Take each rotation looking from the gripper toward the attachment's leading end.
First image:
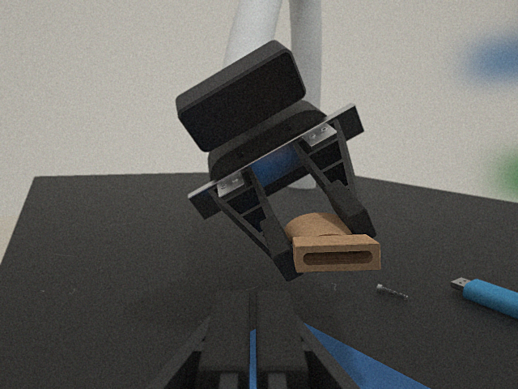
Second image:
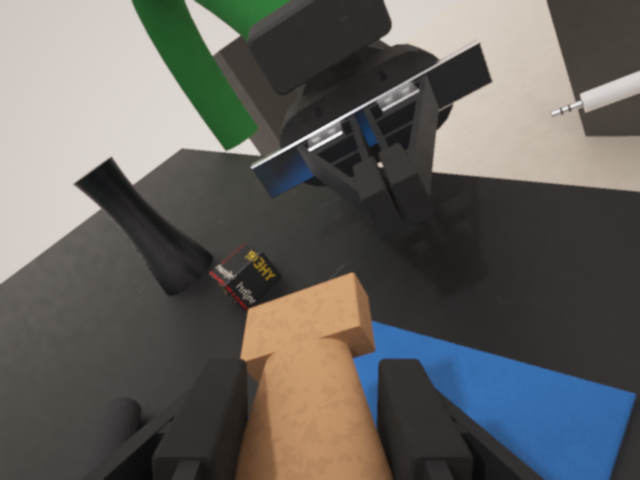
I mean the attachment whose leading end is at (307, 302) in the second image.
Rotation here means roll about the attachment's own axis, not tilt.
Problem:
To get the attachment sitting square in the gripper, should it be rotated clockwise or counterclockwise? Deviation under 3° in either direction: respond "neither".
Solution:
Clockwise
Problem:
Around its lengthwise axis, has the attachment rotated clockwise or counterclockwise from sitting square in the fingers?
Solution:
Counterclockwise
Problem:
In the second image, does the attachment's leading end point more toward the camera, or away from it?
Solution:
Away
